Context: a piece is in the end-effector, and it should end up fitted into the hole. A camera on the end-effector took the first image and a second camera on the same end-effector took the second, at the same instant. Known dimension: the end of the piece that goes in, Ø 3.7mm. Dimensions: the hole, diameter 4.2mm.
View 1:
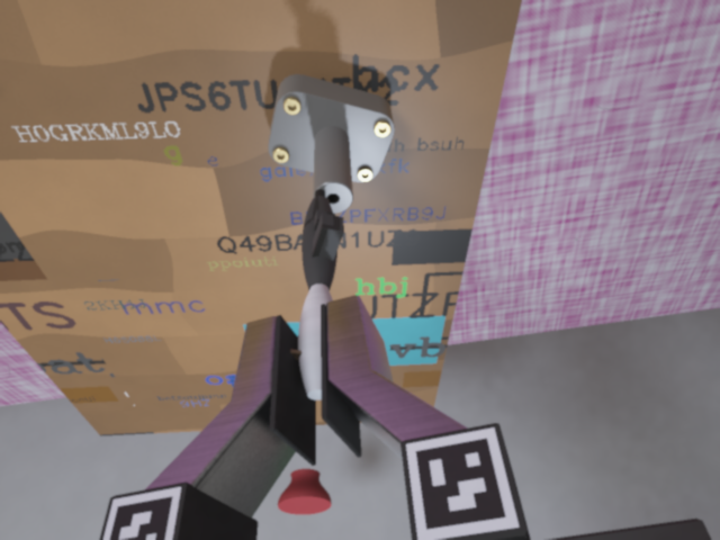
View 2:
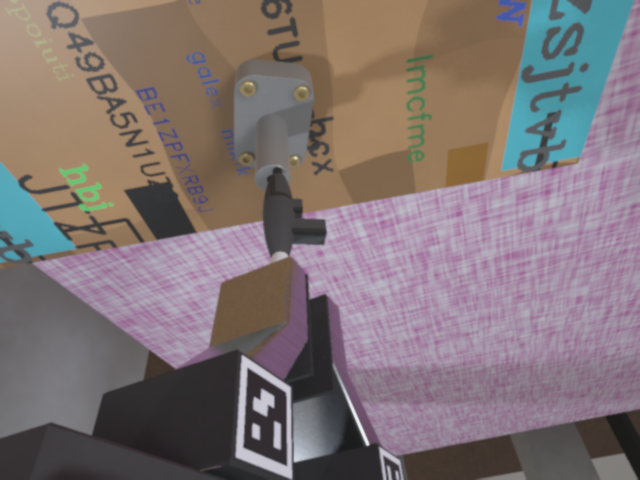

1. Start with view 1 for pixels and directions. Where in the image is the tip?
(320, 193)
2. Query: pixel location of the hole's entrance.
(333, 198)
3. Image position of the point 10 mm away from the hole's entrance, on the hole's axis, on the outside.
(333, 218)
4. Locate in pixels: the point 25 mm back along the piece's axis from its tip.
(319, 245)
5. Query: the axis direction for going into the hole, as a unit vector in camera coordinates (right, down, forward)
[-0.05, -0.73, 0.68]
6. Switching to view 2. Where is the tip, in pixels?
(277, 170)
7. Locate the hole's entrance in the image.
(272, 179)
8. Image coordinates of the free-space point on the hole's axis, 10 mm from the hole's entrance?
(273, 197)
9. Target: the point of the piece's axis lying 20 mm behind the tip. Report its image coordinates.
(278, 207)
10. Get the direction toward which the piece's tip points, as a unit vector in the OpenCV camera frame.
[-0.08, -0.73, 0.67]
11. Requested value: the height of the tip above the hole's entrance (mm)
0
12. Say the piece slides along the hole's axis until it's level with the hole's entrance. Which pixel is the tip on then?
(277, 169)
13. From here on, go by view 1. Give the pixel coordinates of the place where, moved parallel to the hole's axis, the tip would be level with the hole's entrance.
(320, 192)
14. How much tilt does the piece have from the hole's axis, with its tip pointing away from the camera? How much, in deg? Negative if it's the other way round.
0
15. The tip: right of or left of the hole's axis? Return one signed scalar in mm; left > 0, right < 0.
4
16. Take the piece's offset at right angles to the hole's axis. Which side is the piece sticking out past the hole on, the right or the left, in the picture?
left
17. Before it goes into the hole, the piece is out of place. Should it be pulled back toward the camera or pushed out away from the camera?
Pushed out
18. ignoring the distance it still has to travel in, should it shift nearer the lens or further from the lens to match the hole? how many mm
further from the lens, 3 mm
